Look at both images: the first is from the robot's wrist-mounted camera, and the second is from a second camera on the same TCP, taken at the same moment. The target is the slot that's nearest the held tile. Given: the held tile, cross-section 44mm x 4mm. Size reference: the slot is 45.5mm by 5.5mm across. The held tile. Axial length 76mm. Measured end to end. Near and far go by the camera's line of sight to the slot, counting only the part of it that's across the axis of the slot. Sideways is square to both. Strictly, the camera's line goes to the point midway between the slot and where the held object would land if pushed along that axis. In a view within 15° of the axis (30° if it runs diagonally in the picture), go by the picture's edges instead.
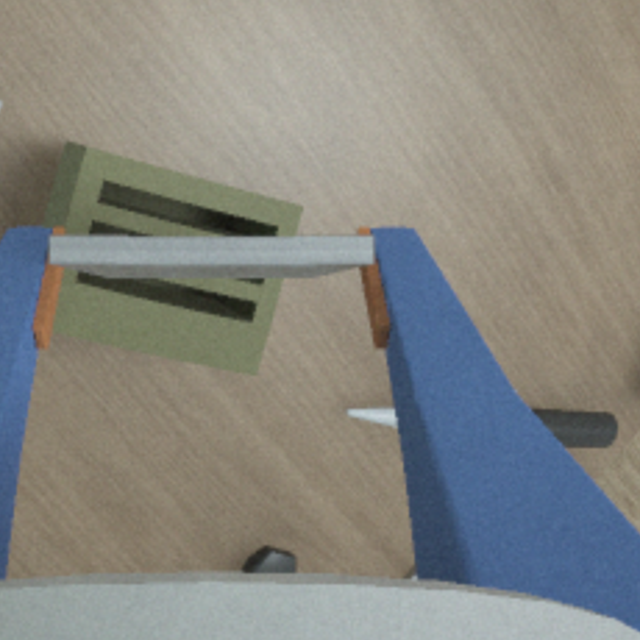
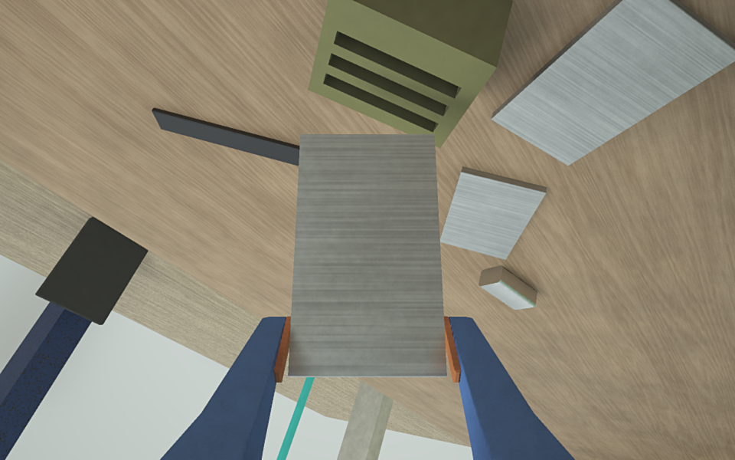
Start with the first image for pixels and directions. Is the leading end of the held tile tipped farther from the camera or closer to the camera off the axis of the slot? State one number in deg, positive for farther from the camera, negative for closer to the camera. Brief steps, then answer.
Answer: Leading end at (211, 269)
50 mm back along its center line: (211, 259)
If it were straight, that would be at (300, 319)
The difference has a component of 99.5 px closer to the camera
At about 5.66 px/mm, that's 99.5 / 5.66 = 17.6 mm
Its back end leans asin(17.6 / 50) = 21° that way, so its leading end points farther from the camera
Answer: 21

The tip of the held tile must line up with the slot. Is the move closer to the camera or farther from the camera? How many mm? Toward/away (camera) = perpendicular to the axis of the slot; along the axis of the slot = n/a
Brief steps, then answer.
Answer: The first image: leading end at (211, 269), slot at (179, 254)
The second image: leading end at (367, 136), slot at (388, 85)
Let g be the gap along the axis, d the offset away from the first image's camera, and s the offset downward in the first image
s ≈ -0.6 mm
In the first image it looks 7.5 mm out along the axis: 0.3 g + 0.95 d = 7.5
In the second image it looks 17.6 mm out along the axis: 0.7 g - 0.21 d - 0.69 s = 17.6
Solving: g = 24.6 mm, d = 0.1 mm
Answer: Closer, 0.1 mm

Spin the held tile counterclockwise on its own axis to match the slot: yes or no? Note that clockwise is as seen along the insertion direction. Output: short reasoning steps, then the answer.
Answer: Across its leading end, its midline runs from (109, 268) to (313, 268)
Matched to the slot, that would run from (112, 243) to (310, 293)
So it's rolled about 14° counterclockwise
Answer: No

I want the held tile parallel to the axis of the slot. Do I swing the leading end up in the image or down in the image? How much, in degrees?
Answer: Up, 2°
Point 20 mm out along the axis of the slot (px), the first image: (203, 268)
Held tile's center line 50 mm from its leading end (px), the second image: (367, 285)
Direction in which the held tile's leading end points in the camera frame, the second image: [0.00, -0.95, 0.32]
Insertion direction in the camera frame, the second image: [0.29, -0.82, 0.48]
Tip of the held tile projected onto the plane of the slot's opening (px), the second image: (387, 86)
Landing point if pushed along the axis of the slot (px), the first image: (181, 252)
